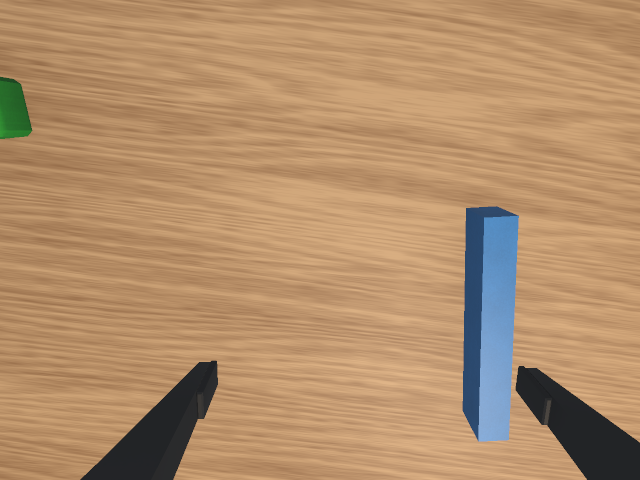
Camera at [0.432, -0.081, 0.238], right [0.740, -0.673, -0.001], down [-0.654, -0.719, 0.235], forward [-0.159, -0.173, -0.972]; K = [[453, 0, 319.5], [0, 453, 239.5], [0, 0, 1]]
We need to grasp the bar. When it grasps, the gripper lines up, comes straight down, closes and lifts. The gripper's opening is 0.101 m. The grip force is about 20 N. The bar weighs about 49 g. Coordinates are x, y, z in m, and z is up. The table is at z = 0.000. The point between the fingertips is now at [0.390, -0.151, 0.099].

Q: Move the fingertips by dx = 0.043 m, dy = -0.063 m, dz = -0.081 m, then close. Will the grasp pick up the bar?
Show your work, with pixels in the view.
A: Open fingertips: [396, 322] and [590, 325]
Their height above the table: 0.018 m
Way in: clear.
The fingers overlap it by 0.009 m from their tips.
Width at the pads: 0.016 m
Once gripped, the pads press on it head-on.
Weight: about 49 g
Center of mass: [487, 324], 0.002 m horizontally from the middle of where it's gripped
The pads can hold that.
Answer: Yes

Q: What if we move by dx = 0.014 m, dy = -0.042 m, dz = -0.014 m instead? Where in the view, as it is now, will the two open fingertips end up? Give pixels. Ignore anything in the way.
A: [330, 403] and [597, 408]

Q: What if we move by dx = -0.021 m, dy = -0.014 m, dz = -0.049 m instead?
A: [230, 365] and [451, 369]

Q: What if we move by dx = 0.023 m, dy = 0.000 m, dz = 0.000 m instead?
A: [267, 329] and [573, 334]

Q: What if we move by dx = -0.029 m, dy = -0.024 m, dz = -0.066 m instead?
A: [239, 371] and [441, 374]
